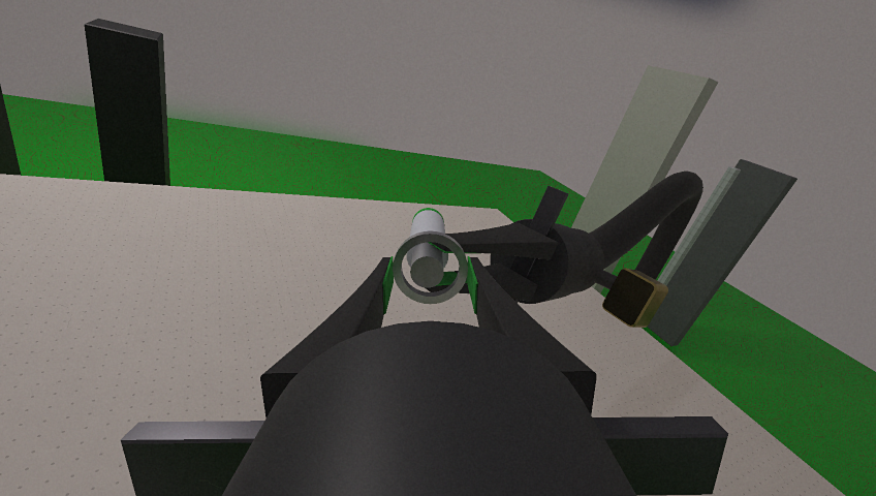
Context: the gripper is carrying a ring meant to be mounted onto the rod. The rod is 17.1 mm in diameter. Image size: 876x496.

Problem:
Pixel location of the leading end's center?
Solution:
(430, 266)
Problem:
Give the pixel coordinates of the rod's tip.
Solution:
(427, 272)
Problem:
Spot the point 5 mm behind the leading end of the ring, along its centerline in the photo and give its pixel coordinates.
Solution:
(430, 269)
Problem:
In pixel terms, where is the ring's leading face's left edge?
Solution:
(393, 265)
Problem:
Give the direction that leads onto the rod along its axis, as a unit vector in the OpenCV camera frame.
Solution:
[-0.02, -0.30, 0.95]
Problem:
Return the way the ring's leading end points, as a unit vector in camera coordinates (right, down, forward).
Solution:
[-0.01, -0.32, 0.95]
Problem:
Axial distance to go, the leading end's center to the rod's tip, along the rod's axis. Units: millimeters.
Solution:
1 mm
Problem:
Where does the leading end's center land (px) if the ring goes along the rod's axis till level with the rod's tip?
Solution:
(430, 265)
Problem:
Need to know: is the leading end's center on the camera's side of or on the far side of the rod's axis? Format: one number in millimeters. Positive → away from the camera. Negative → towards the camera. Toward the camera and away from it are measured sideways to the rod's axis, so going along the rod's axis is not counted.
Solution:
-4
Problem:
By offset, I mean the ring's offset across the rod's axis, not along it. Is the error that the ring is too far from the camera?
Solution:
No
